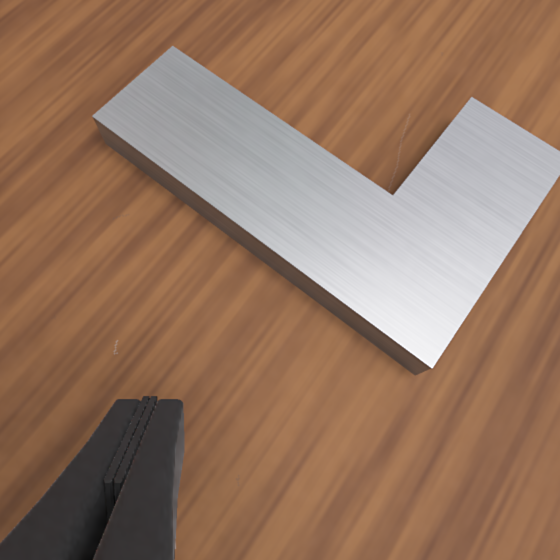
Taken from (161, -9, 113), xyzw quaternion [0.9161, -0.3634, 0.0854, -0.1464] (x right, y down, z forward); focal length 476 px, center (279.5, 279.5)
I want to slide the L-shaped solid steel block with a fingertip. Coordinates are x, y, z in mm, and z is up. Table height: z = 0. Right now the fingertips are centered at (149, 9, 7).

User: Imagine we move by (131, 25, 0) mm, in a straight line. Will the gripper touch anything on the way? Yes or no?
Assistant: Yes
